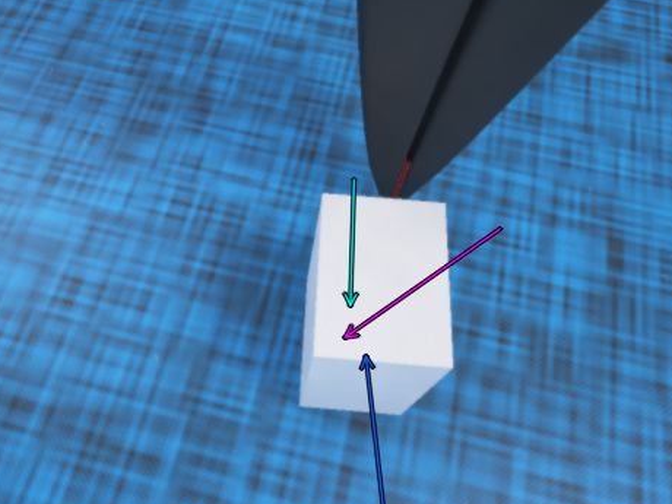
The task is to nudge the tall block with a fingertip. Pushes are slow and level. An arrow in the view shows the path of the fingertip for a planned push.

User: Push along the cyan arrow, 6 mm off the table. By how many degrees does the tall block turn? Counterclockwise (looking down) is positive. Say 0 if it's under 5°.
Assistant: 0
